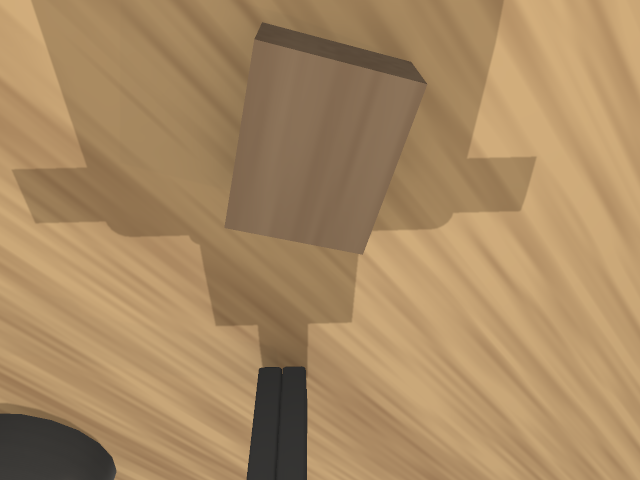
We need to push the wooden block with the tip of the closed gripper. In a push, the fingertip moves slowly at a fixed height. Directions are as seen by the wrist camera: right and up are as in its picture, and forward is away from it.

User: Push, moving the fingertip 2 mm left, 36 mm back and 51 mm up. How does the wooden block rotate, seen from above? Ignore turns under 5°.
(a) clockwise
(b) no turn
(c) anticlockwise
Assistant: a

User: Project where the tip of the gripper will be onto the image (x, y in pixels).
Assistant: [257, 179]

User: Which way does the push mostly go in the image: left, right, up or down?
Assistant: up

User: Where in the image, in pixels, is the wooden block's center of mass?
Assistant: [315, 146]

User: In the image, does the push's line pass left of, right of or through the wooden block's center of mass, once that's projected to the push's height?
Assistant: Left of it

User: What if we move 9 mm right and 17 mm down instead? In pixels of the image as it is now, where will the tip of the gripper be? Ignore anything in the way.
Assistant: [317, 446]
